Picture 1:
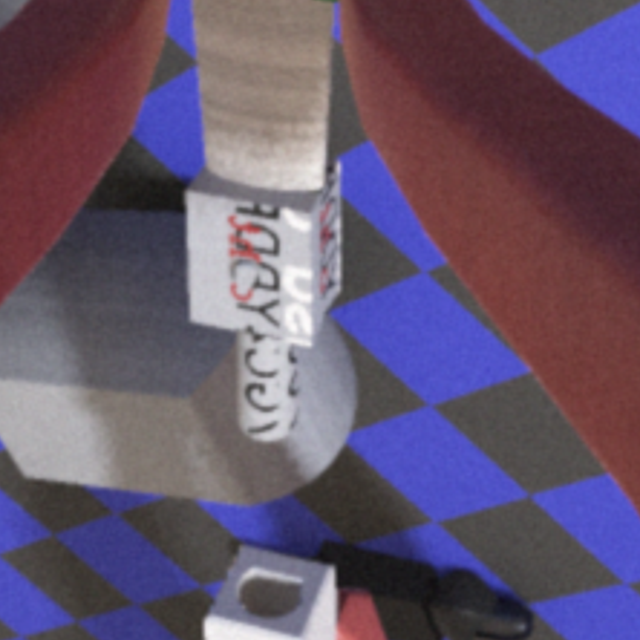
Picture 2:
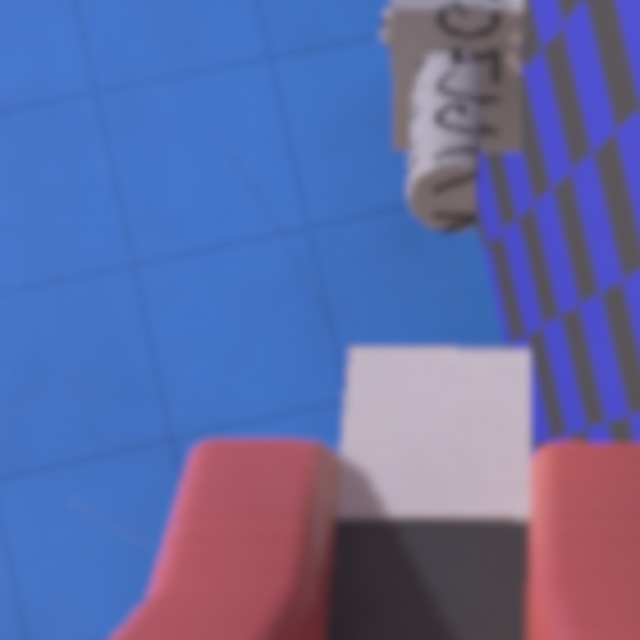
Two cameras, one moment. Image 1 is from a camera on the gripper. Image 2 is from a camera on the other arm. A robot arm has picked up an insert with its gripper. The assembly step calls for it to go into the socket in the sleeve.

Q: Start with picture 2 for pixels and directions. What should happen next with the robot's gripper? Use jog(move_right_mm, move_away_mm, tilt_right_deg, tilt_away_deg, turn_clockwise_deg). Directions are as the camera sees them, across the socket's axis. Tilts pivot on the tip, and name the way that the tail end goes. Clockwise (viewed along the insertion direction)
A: jog(0.0, 0.1, 0, 0, 0)
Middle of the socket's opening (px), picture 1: x=271, y=590
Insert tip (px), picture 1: x=268, y=420
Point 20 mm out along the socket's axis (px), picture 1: x=267, y=419
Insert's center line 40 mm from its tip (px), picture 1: x=262, y=31
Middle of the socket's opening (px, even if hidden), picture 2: x=441, y=412
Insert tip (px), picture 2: x=451, y=198
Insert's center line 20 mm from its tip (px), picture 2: x=459, y=21
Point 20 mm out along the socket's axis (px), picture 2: x=451, y=198
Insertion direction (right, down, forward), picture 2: [0.02, 0.60, -0.80]
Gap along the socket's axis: 20 mm
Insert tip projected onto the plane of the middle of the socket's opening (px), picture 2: x=442, y=411
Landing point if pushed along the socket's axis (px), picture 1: x=271, y=590
